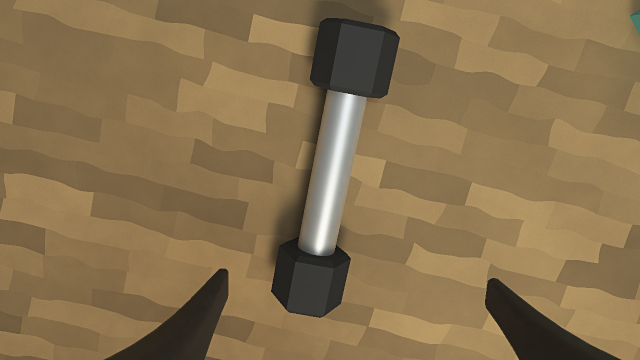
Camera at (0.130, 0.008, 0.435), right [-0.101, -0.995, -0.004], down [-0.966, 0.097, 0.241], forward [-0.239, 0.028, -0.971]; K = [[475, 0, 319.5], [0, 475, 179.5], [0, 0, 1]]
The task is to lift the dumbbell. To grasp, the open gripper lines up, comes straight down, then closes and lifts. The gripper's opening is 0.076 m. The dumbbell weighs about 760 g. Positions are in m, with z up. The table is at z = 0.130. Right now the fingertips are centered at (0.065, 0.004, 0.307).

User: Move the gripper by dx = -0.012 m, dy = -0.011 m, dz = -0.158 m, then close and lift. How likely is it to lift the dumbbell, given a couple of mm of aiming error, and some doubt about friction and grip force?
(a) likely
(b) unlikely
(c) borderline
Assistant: a

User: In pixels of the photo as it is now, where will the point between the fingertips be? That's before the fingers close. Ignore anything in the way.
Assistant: (358, 185)

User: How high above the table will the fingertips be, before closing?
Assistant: 0.018 m
